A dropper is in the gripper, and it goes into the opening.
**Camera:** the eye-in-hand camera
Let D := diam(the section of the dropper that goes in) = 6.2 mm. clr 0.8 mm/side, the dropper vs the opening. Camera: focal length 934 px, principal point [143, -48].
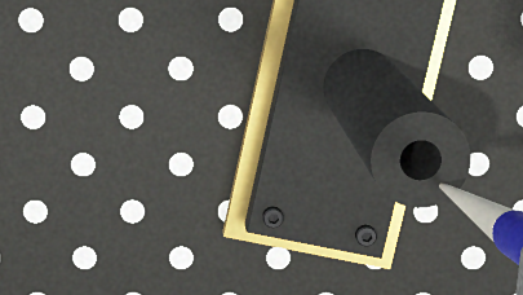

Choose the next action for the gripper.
Tilt the dropper's tail end 2° right and 12° toward the bottom of the picture, pivoting on its tip. Move the dropper 4.2 mm left and 4.9 mm toward the top of the picture. Then push it straight in.
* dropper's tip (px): [442, 186]
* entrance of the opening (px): [420, 160]
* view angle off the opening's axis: 25°
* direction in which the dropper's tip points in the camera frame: [0.06, 0.08, 1.00]
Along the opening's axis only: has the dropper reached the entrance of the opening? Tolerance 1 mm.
yes
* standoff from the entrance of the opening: 0.3 mm
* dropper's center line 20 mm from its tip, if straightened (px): [478, 230]
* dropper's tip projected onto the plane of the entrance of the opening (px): [442, 185]
